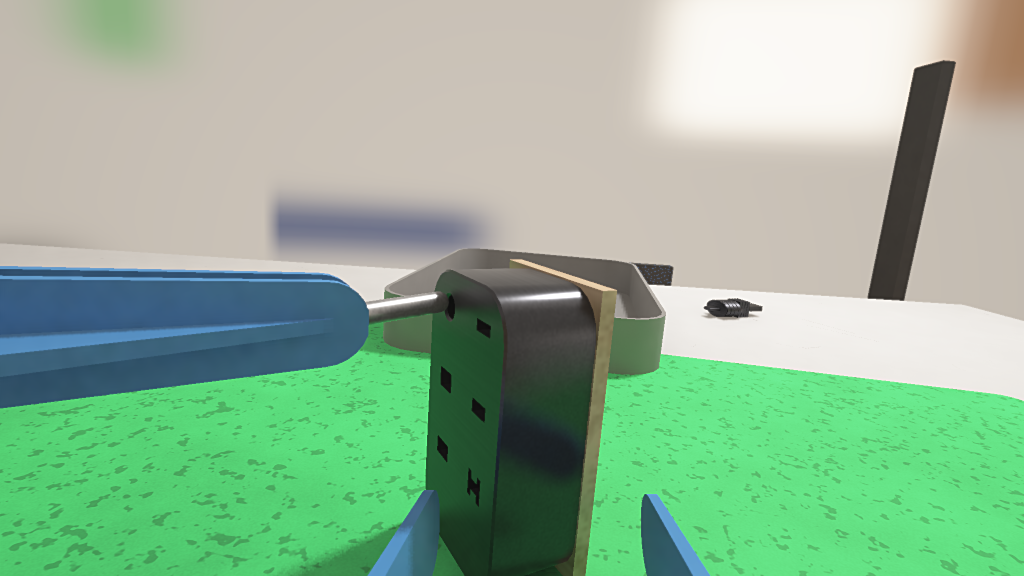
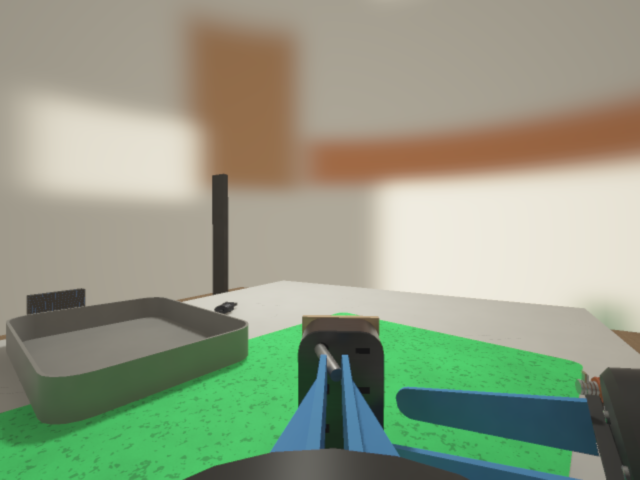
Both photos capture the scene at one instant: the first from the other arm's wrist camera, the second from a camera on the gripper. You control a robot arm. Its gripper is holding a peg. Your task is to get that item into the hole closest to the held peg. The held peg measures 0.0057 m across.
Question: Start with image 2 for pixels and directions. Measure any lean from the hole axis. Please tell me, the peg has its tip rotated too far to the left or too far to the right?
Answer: Too far to the left.

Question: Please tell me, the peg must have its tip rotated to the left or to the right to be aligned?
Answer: To the right.

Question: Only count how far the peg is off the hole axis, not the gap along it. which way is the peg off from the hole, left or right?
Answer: left

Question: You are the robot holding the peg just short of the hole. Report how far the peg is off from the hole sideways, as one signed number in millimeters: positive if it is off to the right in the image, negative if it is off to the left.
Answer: -1.9 mm

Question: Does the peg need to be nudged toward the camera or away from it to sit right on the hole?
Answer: Away from it
